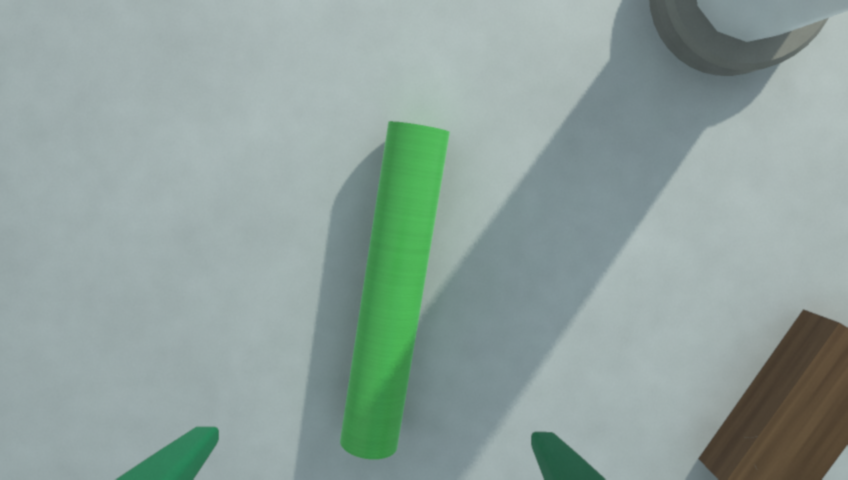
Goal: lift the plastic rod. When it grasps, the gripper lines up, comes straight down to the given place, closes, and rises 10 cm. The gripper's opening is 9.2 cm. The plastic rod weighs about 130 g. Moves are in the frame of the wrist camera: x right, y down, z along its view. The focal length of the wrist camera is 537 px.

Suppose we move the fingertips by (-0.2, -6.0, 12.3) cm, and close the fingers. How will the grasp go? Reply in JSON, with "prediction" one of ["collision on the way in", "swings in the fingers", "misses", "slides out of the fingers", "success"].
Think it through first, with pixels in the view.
Open fingertips: (304, 234) and (480, 237)
Their height above the table: 2.0 cm
Way in: clear.
The fingers overlap it by 1.2 cm from their tips.
Width at the pads: 3.1 cm
Once gripped, the pads press on it about 15° from head-on.
Weight: about 130 g
Center of mass: (393, 291), 3.1 cm horizontally from the middle of where it's gripped
The pads can hold that.
Answer: {"prediction": "success"}
